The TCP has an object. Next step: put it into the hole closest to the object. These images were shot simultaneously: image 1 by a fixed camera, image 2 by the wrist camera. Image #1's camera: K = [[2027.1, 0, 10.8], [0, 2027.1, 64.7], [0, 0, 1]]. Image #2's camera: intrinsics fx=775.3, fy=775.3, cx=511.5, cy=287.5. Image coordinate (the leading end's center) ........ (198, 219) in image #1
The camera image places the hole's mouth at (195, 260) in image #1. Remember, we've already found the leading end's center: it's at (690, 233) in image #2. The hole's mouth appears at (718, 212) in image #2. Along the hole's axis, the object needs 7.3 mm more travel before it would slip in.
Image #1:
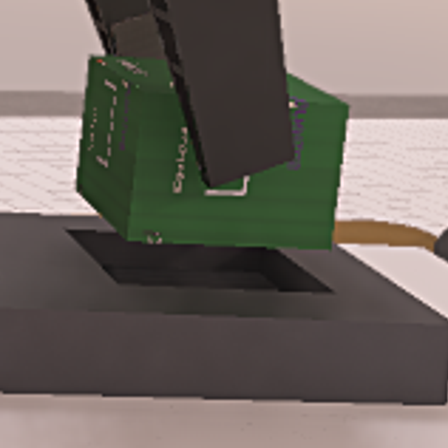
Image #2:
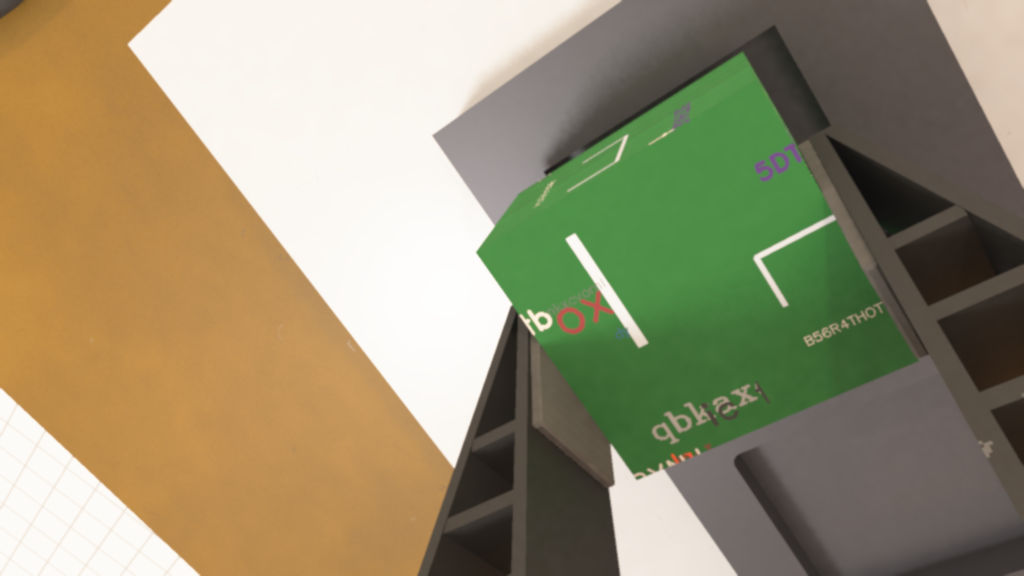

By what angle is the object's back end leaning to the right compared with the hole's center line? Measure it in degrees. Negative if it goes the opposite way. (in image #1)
0

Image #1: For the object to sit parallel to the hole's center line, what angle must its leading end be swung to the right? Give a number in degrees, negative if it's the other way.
0

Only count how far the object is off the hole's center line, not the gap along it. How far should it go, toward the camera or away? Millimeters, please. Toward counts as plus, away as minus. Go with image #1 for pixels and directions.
+4.5 mm

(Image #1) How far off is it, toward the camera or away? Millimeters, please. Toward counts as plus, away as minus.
-4.5 mm

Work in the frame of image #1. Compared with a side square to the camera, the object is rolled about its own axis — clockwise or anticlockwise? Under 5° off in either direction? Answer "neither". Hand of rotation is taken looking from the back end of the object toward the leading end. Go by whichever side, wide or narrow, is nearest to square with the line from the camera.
Anticlockwise

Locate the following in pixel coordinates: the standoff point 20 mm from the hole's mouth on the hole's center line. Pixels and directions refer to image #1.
(206, 160)

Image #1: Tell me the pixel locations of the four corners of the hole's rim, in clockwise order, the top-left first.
(63, 228), (262, 238), (337, 293), (118, 284)

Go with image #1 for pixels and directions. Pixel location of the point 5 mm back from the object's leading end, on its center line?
(201, 194)

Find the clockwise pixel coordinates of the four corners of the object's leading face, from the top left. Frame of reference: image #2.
(518, 193), (742, 51), (872, 275), (647, 382)

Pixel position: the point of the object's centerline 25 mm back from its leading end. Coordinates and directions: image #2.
(689, 294)

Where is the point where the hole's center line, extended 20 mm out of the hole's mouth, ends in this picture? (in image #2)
(720, 254)

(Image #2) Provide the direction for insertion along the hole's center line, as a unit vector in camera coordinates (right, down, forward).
[0.22, -0.39, 0.89]

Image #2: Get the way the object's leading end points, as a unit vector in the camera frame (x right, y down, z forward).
[0.21, -0.39, 0.90]

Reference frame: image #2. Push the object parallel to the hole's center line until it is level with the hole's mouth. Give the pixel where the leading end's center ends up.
(691, 219)

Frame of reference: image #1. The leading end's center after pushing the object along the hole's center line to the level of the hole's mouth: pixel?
(194, 254)
